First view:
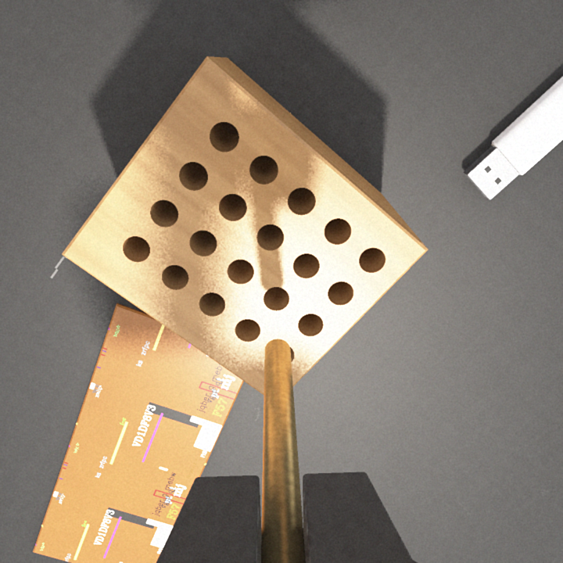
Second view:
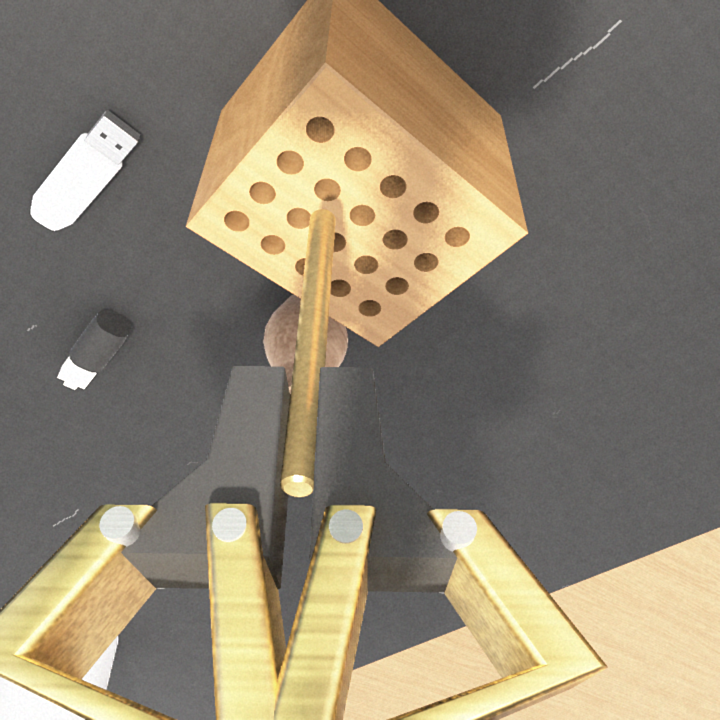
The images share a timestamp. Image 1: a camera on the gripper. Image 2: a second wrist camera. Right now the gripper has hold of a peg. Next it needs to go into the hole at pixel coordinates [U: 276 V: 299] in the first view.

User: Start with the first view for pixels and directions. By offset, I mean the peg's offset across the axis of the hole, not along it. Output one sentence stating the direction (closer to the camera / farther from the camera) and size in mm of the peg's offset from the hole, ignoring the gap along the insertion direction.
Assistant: The peg is 4.2 mm farther from the camera.

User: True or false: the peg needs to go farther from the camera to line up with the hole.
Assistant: False

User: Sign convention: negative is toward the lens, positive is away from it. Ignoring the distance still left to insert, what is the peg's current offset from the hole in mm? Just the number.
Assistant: 4.2
